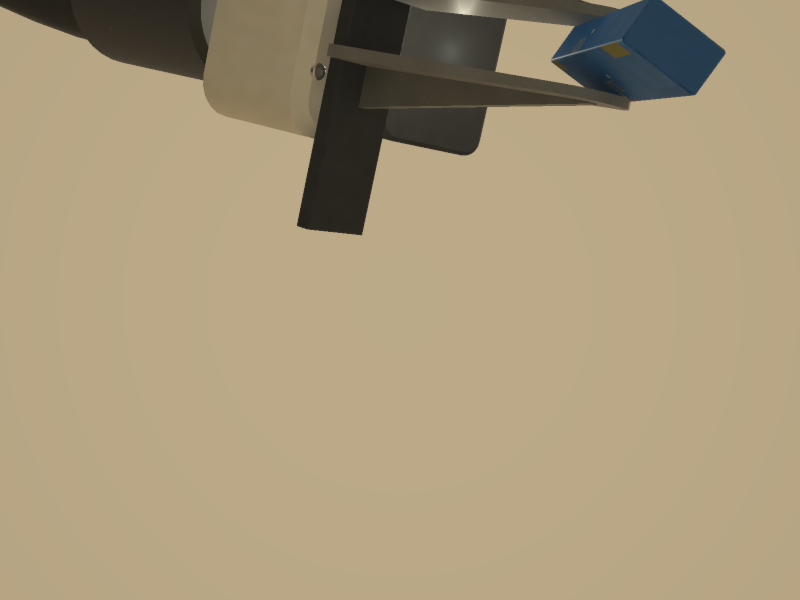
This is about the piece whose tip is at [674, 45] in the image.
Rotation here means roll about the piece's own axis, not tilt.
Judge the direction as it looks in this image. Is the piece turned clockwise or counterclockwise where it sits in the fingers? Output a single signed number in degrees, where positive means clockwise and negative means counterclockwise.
24

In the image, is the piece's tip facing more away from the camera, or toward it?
Toward

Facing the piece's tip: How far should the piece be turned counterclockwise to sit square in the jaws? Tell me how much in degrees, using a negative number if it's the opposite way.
24
